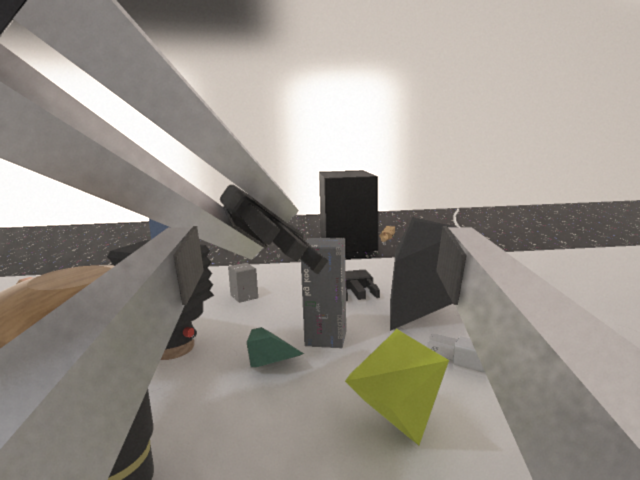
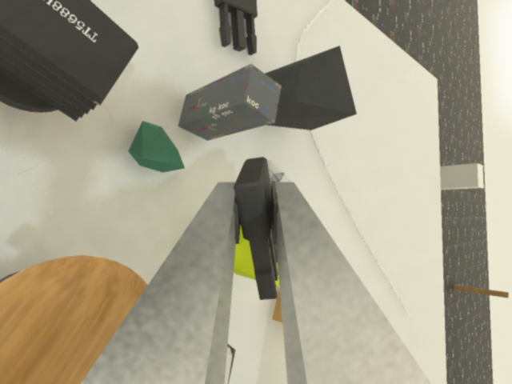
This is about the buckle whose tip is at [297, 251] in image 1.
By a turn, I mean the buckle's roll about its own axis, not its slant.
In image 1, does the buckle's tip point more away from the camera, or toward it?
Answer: Toward
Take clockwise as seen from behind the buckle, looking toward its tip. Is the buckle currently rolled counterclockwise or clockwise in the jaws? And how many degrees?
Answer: 5° clockwise
